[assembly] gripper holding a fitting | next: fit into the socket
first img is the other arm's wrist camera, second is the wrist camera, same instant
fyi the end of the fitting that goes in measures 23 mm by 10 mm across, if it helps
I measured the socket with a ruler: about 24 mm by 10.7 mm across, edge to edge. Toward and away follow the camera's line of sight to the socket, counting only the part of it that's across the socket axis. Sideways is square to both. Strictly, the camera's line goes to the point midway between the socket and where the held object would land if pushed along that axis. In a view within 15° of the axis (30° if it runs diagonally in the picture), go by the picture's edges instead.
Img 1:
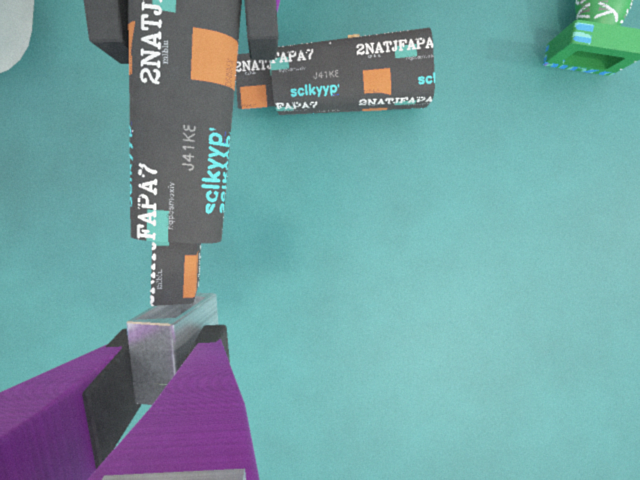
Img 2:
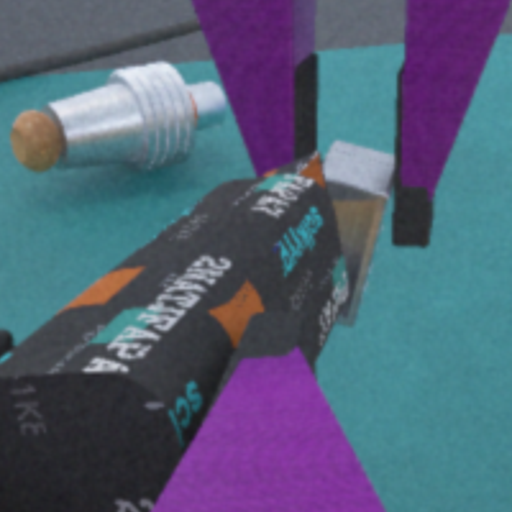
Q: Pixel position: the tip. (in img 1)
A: (177, 294)

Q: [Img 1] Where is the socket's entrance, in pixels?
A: (175, 306)

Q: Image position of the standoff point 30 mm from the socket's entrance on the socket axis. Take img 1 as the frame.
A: (166, 204)

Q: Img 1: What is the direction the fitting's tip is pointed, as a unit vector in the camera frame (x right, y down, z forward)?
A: [-0.09, 0.99, 0.14]

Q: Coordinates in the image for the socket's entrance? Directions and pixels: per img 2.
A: (334, 253)

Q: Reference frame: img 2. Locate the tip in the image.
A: (305, 214)

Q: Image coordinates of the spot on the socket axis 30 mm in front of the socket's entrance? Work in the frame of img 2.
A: (305, 324)

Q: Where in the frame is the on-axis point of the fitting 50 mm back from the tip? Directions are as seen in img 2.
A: (195, 353)

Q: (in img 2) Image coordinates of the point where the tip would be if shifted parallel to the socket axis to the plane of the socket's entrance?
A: (311, 202)

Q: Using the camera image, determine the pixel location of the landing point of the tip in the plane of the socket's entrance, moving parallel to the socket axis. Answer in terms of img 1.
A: (179, 317)

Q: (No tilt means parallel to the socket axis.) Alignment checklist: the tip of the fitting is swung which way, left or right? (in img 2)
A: right

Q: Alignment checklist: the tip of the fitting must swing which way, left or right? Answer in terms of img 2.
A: left

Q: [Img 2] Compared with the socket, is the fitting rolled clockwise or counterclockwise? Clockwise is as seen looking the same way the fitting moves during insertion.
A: counterclockwise

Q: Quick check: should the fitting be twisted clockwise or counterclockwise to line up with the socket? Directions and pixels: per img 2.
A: clockwise

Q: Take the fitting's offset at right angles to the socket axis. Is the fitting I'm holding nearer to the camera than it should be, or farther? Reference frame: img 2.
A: It's nearer than it should be.

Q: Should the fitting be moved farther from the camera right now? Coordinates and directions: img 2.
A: Yes

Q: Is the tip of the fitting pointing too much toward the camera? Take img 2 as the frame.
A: Yes

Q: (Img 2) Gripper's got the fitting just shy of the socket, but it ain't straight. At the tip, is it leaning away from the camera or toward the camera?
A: Toward
